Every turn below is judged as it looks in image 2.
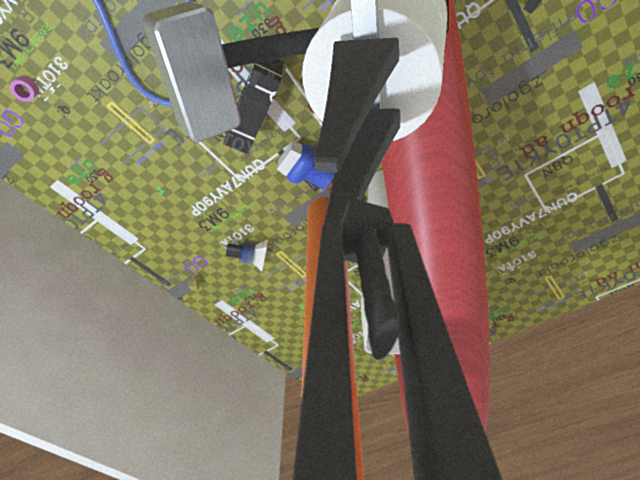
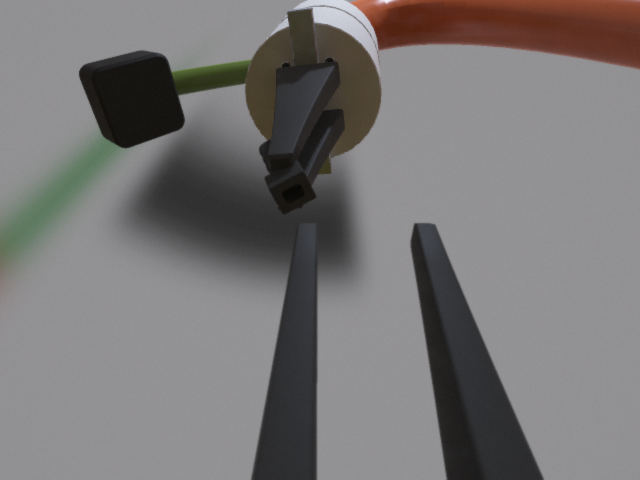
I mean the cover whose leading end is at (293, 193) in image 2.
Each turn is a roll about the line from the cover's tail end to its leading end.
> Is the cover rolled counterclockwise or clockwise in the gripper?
Counterclockwise
